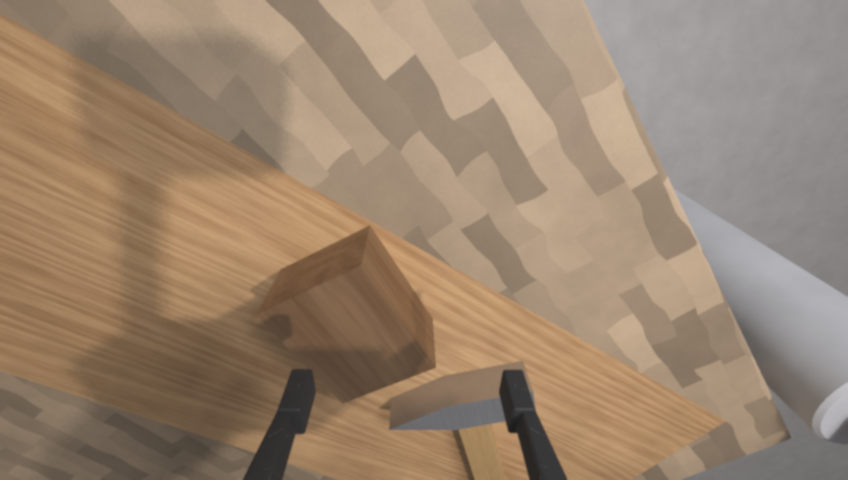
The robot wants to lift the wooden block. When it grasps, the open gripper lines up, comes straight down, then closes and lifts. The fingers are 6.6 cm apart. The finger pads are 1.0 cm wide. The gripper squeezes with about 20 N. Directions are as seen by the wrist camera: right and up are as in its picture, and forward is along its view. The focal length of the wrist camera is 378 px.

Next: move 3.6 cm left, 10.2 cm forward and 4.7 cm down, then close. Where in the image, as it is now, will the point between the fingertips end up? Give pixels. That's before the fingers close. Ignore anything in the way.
[357, 395]

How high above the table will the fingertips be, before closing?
2.1 cm

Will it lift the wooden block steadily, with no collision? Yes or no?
No
